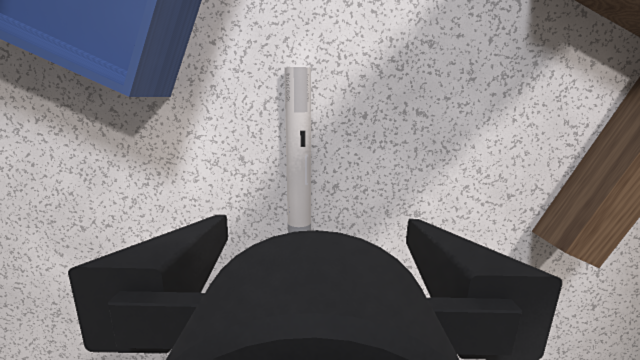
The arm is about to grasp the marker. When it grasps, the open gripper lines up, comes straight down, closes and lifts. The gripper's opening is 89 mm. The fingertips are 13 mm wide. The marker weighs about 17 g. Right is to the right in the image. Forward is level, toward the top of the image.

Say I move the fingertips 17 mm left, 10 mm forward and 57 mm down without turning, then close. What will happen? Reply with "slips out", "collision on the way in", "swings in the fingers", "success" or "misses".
success

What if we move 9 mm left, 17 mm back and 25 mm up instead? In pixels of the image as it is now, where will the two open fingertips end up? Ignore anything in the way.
(192, 287) and (398, 291)

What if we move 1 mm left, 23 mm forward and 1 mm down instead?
(221, 182) and (407, 186)
